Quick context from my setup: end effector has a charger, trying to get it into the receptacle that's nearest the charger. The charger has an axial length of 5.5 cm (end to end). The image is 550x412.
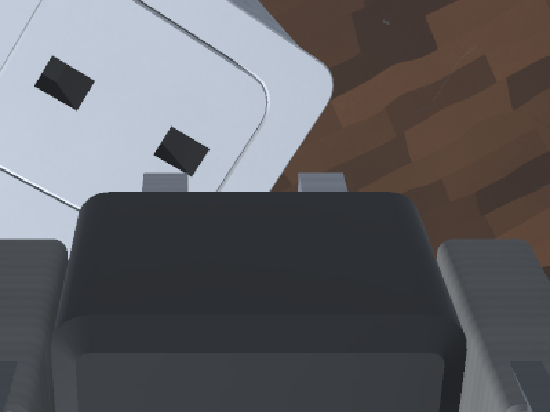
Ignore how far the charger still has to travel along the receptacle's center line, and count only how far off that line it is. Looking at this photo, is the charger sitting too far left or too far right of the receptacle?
It's sitting too far right.

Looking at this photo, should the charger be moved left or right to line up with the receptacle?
It should be moved left.

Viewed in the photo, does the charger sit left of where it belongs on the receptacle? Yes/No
No

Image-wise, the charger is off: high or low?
Low

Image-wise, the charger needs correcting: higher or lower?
Higher

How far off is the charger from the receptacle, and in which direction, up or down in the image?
4.6 mm down

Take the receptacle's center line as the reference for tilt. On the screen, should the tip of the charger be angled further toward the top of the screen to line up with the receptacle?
No

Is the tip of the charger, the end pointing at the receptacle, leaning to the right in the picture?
Yes

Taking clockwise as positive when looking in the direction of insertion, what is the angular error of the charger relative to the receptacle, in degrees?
-35°

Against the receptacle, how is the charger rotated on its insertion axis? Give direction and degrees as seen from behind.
Anticlockwise 35°

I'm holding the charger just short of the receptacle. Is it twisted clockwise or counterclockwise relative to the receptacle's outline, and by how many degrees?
Counterclockwise, 35 degrees.
